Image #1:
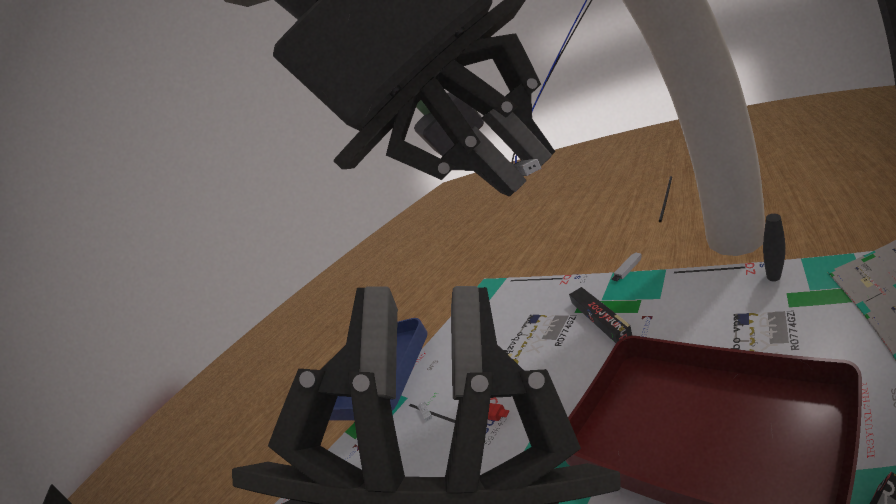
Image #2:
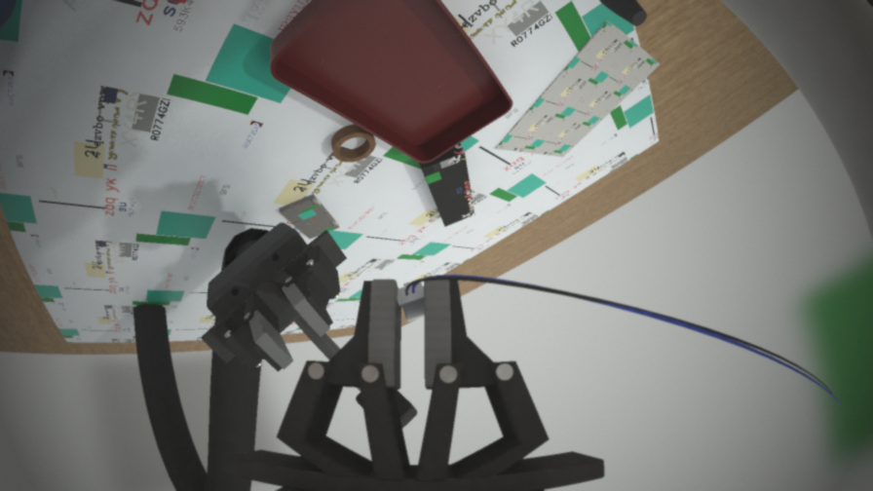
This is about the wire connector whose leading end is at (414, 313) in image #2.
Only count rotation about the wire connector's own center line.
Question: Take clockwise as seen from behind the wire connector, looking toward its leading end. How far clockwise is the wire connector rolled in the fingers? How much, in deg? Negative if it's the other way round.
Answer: -19
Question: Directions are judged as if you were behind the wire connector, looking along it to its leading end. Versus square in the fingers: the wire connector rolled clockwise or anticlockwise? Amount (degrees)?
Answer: anticlockwise, 19°
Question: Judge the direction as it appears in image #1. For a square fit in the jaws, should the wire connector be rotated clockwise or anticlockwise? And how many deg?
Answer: anticlockwise, 19°
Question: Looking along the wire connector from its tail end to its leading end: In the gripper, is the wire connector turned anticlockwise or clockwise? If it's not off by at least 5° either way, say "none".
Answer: anticlockwise
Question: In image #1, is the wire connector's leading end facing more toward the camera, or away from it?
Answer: toward
